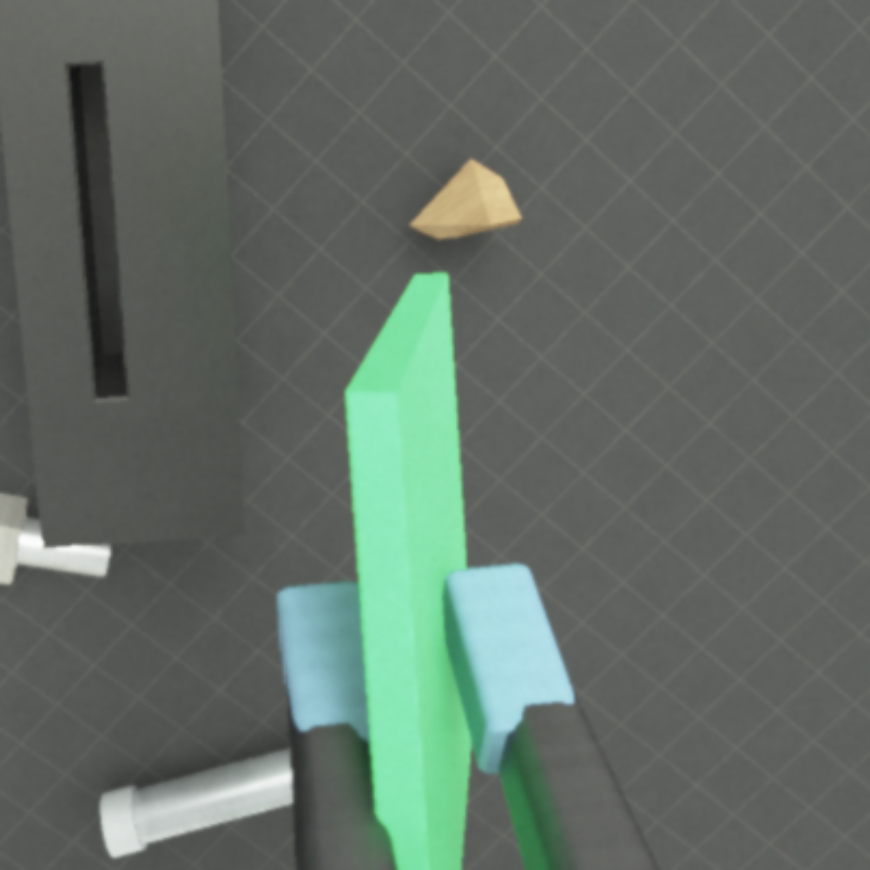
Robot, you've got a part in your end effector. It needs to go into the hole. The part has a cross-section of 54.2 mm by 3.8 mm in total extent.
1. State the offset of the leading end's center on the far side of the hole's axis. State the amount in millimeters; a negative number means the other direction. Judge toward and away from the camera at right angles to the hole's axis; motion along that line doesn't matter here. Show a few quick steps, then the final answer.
Leading end at (445, 489), hole at (98, 237)
Gap along the axis ≈ 43.3 mm
Pushed straight in, it lands at (372, 360)
Its miss has a component of 183.9 px farther from the camera
Scale that way ≈ 5.81 px/mm
Offset = 183.9 / 5.81 = 31.7 mm
Answer: 31.7

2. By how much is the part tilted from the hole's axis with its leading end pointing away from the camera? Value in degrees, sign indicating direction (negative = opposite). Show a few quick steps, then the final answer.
If it were straight, the part would be seen about 32° from end-on
It's seen about 22° from end-on
Its tail end leans 32 - 22 = 10° closer to the camera, so its leading end points farther from the camera
Answer: 10

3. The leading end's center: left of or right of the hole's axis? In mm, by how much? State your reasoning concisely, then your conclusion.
Leading end at (445, 489), hole at (98, 237)
Gap along the axis ≈ 43.3 mm
Pushed straight in, it lands at (372, 360)
Its miss has a component of 237.6 px right
Scale that way ≈ 6.09 px/mm
Offset = 237.6 / 6.09 = 39.0 mm
Answer: 39.0 mm right

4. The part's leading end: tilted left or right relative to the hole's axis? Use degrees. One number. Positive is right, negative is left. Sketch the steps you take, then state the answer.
Leading end at (445, 489)
50 mm back along its center line: (396, 734)
If it were straight, that would be at (631, 818)
The difference has a component of 205.2 px left
At about 13.17 px/mm, that's 205.2 / 13.17 = 15.6 mm
Its tail end leans asin(15.6 / 50) = 18° that way, so its leading end points right
Answer: 18

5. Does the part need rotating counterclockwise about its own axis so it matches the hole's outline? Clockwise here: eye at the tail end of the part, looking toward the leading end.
No

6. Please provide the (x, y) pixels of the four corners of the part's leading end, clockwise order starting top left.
(415, 274), (447, 273), (474, 699), (443, 695)

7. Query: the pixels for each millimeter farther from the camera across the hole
6.0
